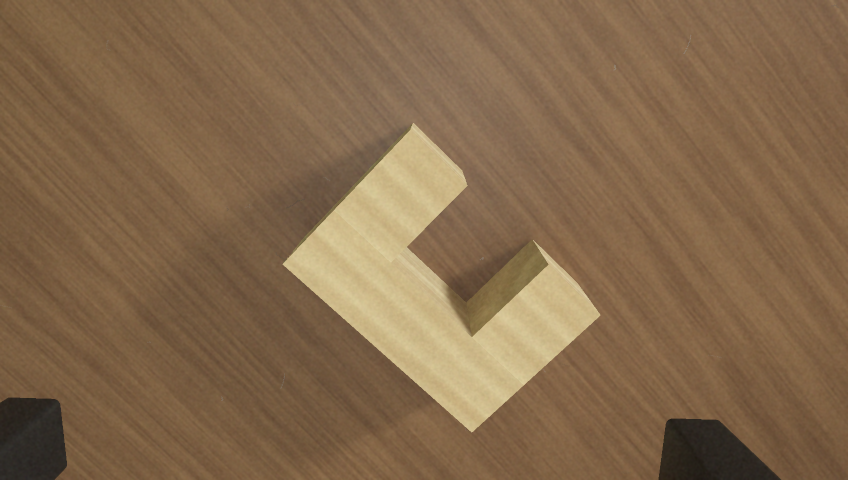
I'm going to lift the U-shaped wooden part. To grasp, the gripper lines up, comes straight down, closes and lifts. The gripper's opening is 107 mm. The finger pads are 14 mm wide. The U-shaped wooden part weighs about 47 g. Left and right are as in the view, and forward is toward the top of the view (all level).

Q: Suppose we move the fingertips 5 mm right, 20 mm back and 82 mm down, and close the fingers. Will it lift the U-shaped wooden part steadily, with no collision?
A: No.

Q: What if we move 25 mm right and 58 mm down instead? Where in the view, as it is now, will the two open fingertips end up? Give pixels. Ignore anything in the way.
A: [277, 319] and [680, 332]
